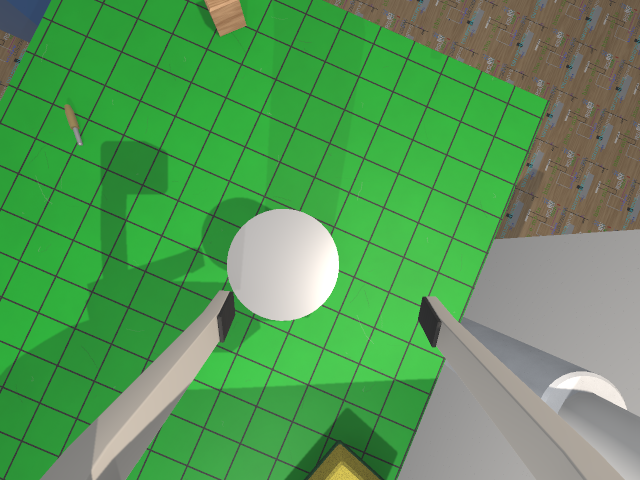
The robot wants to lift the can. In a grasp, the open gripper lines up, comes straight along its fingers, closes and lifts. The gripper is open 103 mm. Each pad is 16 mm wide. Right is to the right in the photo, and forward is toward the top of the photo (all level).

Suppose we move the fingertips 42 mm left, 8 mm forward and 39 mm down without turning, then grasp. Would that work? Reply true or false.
true

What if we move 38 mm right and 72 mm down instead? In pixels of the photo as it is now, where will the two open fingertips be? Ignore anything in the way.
(305, 286) and (432, 290)

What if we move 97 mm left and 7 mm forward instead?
(54, 290) and (245, 295)

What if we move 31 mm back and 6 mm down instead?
(236, 356) and (416, 359)

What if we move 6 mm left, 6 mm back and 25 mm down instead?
(236, 305) and (396, 310)

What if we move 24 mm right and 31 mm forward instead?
(279, 247) and (461, 253)

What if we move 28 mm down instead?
(246, 295) and (404, 299)

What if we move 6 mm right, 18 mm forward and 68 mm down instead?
(265, 264) and (394, 268)

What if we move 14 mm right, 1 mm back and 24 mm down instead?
(265, 297) and (426, 302)
